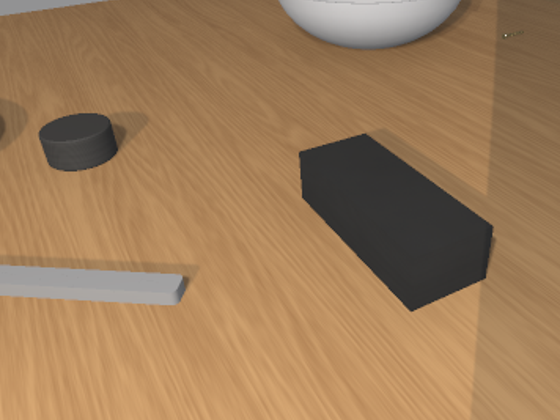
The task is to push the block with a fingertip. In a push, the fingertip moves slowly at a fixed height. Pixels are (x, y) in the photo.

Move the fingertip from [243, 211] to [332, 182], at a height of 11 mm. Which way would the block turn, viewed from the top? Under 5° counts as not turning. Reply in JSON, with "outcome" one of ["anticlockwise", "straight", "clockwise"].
{"outcome": "clockwise"}
